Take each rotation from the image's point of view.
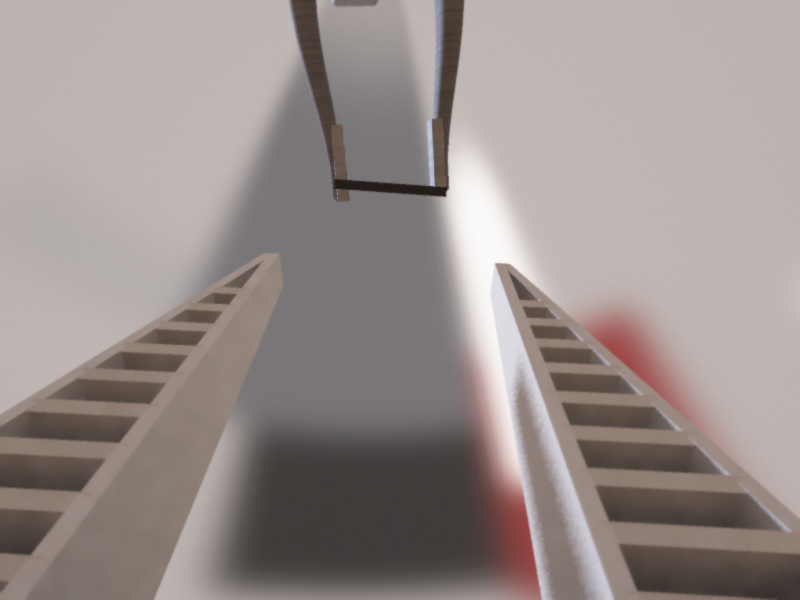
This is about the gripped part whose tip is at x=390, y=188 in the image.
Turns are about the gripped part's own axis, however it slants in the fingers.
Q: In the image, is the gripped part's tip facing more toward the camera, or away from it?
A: Toward

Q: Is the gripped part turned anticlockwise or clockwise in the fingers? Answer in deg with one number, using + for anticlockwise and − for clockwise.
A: -8

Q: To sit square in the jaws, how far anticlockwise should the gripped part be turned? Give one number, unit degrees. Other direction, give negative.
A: +8
